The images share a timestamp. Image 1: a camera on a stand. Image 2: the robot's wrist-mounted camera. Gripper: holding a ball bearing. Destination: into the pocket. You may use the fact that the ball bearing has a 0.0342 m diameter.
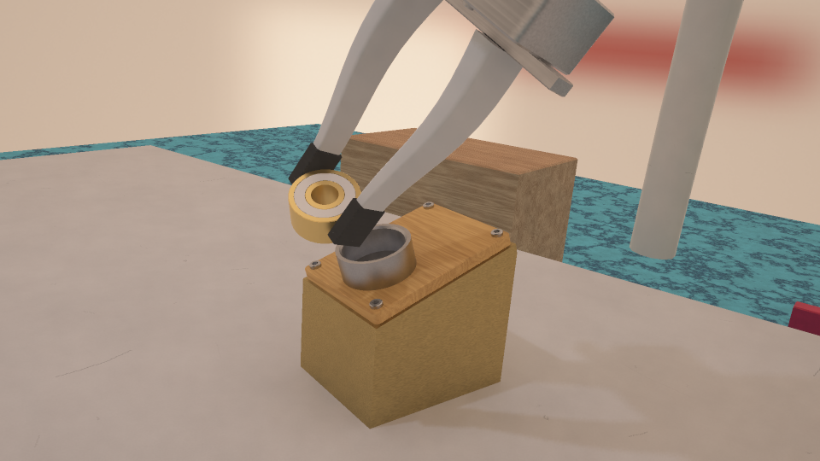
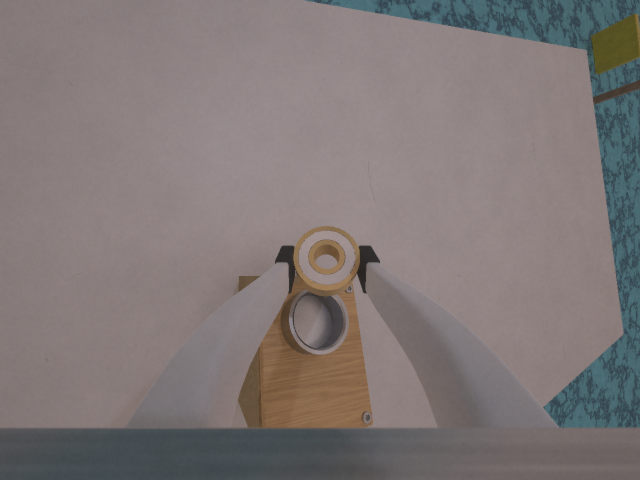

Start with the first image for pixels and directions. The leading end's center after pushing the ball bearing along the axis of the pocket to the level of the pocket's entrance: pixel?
(340, 269)
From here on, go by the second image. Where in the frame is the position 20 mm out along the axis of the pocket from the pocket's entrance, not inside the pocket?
(335, 315)
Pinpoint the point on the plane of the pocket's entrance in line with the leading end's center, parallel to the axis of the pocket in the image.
(304, 278)
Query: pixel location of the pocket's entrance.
(320, 318)
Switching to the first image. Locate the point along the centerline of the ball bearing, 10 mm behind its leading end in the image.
(325, 202)
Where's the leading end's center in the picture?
(326, 216)
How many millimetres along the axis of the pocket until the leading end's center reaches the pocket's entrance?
30.8 mm
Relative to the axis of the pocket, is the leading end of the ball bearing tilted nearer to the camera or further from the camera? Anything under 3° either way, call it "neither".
Further
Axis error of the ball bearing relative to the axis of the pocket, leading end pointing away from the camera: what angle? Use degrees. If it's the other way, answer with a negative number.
24.2
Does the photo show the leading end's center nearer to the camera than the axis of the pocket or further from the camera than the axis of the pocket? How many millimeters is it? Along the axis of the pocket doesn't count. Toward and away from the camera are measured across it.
Nearer, 19.0 mm
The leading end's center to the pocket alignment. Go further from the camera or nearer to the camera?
Further
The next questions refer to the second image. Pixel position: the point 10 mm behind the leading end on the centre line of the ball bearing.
(326, 260)
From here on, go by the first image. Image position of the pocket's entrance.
(372, 242)
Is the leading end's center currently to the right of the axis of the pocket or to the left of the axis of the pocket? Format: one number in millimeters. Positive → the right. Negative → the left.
-19.7
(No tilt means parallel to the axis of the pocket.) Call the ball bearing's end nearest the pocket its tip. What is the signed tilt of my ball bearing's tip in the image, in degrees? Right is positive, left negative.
-8.7°
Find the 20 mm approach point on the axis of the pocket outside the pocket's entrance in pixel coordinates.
(364, 210)
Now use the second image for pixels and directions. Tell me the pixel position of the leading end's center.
(326, 265)
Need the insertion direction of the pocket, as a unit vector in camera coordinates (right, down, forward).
[-0.43, 0.34, 0.83]
